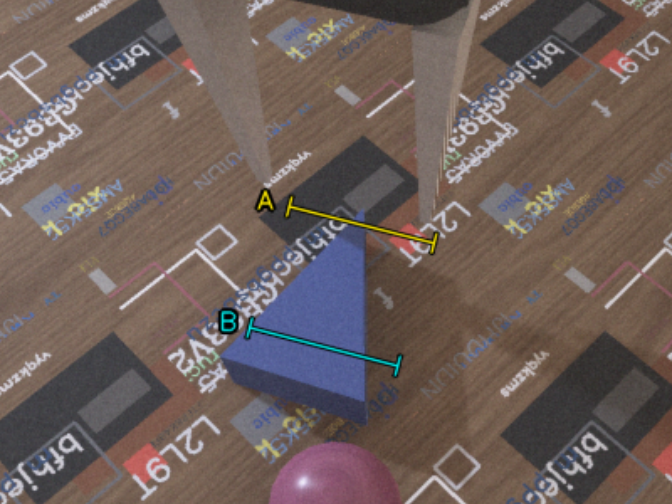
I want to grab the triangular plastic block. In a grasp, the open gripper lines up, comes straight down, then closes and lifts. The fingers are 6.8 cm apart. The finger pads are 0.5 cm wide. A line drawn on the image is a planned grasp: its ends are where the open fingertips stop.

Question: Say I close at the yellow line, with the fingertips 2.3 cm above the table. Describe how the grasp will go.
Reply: It's held firmly, and lifts cleanly.
